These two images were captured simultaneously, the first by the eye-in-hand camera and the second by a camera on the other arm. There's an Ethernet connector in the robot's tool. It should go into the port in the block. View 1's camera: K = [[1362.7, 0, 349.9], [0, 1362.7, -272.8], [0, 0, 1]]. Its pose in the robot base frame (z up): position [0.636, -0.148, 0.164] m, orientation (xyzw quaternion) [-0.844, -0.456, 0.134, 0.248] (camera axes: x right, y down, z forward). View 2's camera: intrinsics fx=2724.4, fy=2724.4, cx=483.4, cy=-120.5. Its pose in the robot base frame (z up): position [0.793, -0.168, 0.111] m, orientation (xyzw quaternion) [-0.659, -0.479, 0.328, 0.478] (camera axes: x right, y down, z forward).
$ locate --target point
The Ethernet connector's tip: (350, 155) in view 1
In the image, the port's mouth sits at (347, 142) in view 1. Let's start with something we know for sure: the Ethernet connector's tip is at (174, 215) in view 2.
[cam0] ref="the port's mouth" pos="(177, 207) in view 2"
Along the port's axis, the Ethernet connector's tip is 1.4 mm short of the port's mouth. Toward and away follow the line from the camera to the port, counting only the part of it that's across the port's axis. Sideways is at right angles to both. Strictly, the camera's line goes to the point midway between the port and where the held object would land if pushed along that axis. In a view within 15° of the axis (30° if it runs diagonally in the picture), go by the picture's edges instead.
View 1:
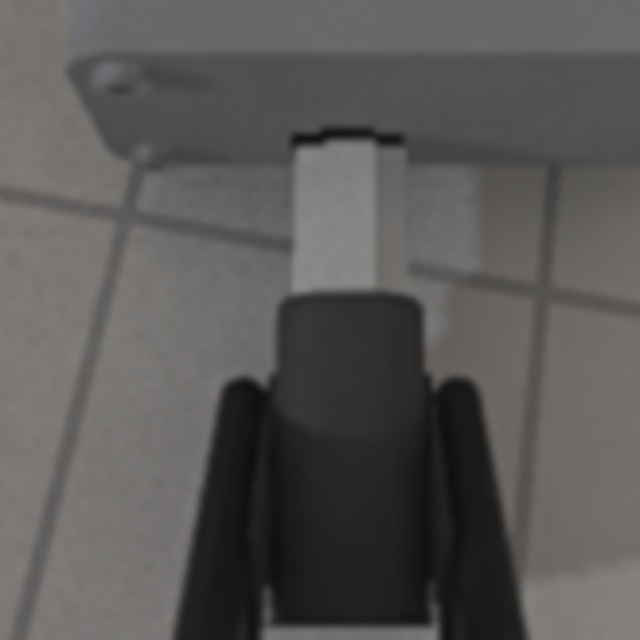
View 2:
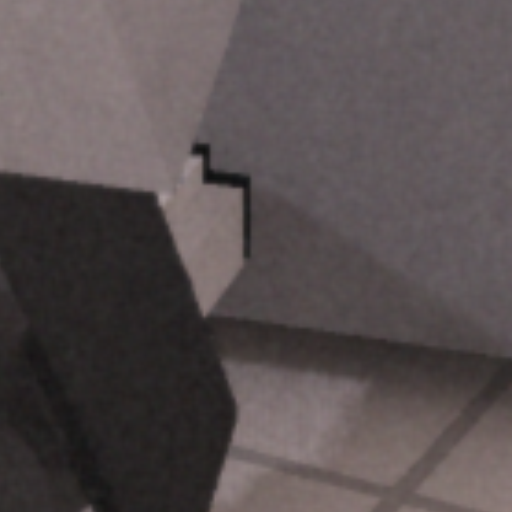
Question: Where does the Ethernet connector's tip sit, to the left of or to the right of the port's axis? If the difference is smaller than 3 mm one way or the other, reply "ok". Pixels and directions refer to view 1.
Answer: ok
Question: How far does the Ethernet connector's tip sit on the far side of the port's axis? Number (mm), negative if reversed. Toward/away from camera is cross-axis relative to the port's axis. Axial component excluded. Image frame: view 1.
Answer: 0
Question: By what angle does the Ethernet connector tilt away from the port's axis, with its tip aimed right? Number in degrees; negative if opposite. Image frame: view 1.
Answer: 0
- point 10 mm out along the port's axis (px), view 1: (347, 237)
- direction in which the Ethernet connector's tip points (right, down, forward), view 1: [0.00, -0.84, 0.54]
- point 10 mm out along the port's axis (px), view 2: (131, 262)
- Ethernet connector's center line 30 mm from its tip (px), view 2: (22, 400)
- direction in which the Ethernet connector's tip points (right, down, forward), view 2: [0.24, -0.31, 0.92]
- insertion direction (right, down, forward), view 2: [0.24, -0.31, 0.92]
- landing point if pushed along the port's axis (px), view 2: (180, 208)
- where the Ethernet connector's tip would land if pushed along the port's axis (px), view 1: (350, 142)
